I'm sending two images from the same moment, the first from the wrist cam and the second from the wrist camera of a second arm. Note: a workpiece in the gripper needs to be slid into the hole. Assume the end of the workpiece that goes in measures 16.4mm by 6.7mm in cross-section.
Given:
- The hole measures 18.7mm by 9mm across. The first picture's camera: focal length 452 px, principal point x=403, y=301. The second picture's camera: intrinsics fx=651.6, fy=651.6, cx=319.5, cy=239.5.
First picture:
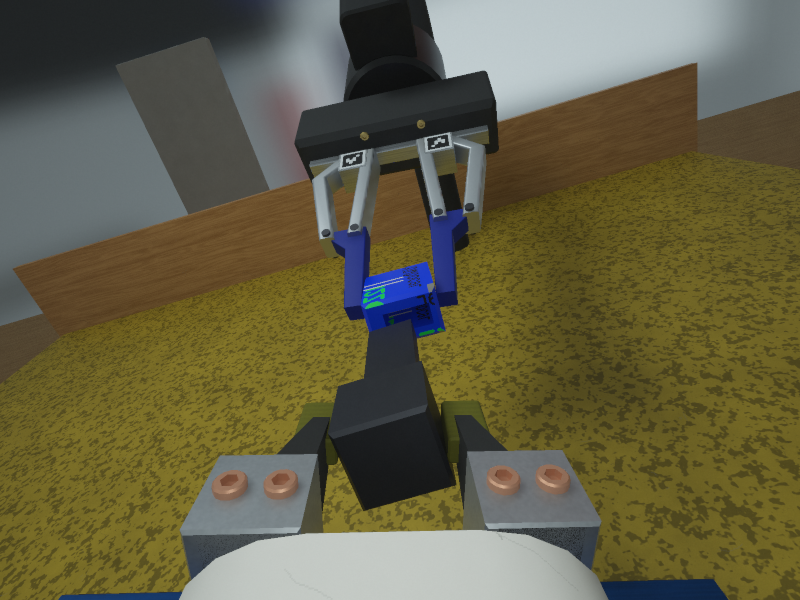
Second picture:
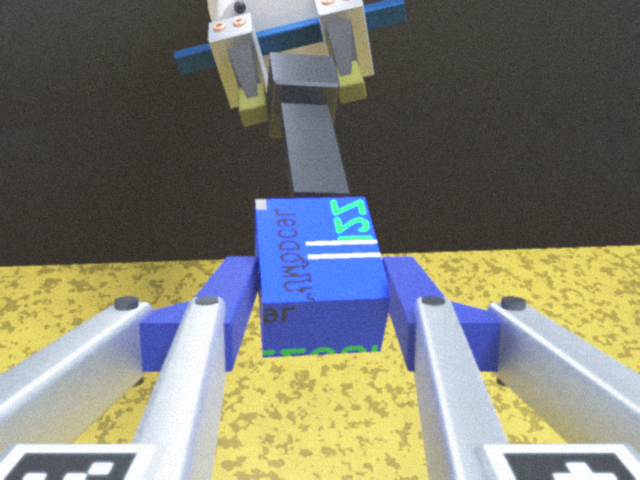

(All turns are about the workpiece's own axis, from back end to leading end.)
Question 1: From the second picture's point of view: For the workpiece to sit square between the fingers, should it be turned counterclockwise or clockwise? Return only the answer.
Counterclockwise

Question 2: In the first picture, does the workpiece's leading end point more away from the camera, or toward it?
Away

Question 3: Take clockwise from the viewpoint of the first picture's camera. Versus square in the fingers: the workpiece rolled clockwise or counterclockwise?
Counterclockwise

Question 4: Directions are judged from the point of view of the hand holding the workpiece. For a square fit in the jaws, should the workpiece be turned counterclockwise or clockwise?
Clockwise

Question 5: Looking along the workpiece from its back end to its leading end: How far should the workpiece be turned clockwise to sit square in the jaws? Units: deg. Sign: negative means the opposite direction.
18
